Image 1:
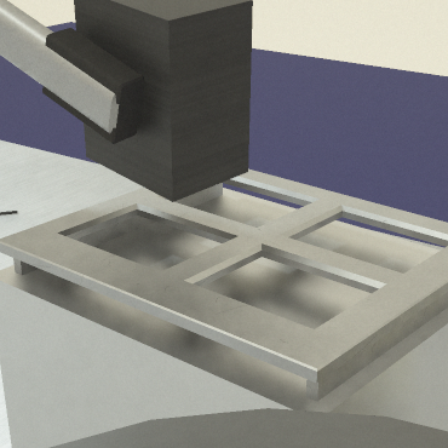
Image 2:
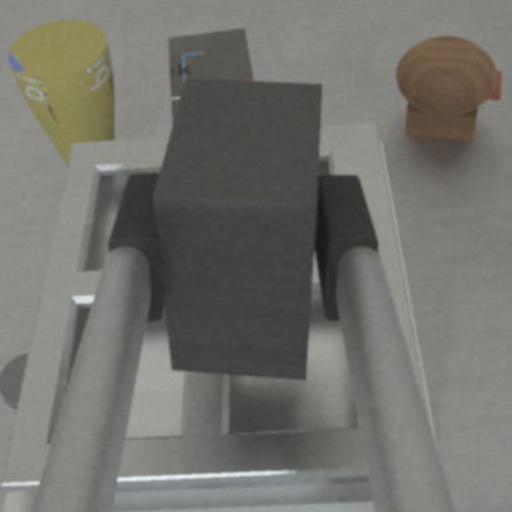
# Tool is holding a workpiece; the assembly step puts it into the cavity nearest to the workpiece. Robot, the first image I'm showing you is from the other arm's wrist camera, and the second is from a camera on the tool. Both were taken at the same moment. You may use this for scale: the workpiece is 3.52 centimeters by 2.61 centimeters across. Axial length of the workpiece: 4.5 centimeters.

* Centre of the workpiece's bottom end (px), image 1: [166, 164]
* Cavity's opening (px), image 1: [147, 234]
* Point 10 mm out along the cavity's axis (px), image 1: [145, 199]
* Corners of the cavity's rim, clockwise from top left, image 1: [63, 232], [136, 205], [232, 236], [160, 268]
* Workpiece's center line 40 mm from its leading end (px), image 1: [162, 12]
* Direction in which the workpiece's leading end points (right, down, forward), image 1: [-0.04, 0.83, 0.55]
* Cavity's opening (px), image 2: [289, 353]
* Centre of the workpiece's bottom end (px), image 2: [246, 307]
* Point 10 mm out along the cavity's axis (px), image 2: [286, 327]
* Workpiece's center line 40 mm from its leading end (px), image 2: [245, 156]
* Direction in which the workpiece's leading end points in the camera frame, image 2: [0.01, 0.76, 0.65]
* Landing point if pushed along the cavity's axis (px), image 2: [253, 354]
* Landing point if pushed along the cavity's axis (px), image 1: [169, 226]
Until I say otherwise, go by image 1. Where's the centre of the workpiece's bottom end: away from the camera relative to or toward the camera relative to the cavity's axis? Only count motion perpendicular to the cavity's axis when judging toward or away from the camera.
Away
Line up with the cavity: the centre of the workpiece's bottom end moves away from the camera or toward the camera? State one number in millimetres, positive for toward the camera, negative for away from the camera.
5
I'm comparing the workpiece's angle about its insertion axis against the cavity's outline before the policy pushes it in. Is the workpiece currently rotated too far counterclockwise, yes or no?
No.
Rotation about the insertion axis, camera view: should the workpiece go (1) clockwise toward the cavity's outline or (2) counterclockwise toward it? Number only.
2
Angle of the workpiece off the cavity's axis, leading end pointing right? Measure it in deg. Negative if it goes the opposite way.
-1
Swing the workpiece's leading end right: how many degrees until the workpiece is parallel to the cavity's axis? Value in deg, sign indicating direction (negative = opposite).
1
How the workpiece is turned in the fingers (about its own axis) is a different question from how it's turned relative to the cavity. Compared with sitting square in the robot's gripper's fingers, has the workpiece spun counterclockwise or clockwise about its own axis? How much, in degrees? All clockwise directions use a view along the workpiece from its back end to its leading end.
Clockwise, 6 deg
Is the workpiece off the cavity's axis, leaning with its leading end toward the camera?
No
